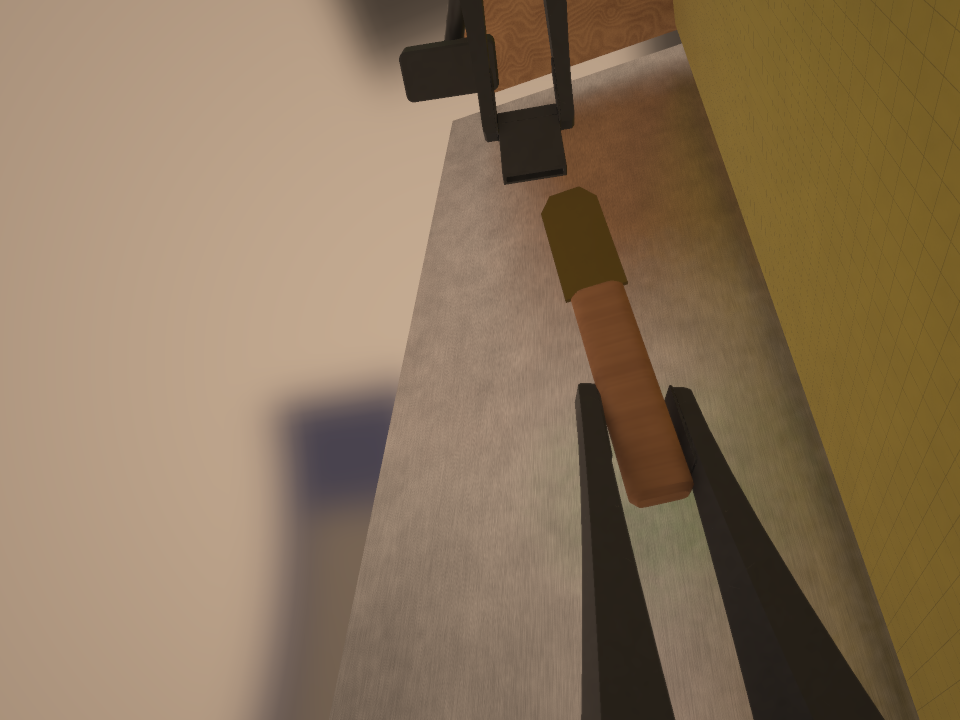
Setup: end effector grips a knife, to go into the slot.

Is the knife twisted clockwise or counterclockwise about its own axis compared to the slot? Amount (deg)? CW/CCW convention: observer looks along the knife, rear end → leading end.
8° counterclockwise
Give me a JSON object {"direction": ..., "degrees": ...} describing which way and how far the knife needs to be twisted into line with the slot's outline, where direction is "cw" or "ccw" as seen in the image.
{"direction": "cw", "degrees": 8}
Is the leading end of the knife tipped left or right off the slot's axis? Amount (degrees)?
6° left
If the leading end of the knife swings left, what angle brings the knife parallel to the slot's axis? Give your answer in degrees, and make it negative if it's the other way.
-6
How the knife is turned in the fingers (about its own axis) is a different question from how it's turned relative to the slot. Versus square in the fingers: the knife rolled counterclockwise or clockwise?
Counterclockwise
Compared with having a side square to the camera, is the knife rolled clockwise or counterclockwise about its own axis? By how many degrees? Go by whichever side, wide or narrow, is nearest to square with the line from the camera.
3° clockwise
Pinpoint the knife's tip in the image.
(564, 192)
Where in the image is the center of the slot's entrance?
(534, 175)
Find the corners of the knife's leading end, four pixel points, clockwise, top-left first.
(549, 196), (578, 186), (579, 187), (549, 197)
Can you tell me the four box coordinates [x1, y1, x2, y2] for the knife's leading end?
[549, 186, 579, 197]
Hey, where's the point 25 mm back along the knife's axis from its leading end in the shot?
(579, 238)
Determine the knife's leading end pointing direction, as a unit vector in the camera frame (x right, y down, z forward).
[-0.15, -0.85, 0.51]
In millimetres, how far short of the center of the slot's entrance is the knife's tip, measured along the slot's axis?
10.6 mm
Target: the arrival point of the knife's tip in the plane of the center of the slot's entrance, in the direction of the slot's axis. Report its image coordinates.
(561, 173)
